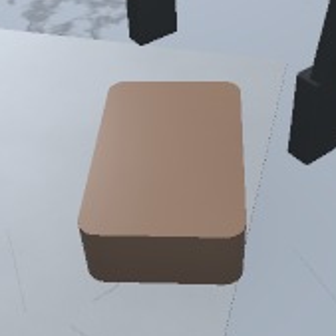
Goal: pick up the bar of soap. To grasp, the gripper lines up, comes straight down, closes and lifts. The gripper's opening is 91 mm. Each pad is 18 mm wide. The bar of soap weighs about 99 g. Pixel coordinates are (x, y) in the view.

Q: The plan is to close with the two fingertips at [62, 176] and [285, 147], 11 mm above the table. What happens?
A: It's held firmly, and lifts cleanly.
